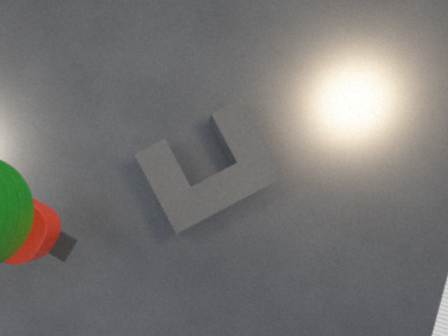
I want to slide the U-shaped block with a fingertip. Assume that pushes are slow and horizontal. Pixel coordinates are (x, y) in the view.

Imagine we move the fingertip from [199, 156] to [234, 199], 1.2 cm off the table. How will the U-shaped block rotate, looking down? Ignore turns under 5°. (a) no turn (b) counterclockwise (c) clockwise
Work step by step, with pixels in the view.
In the view, it goes mostly down.
The center of mass is at [210, 172].
The push's line passes through the center of mass.
Pushing down, through the center of mass, slides it with almost no turn.
Answer: a
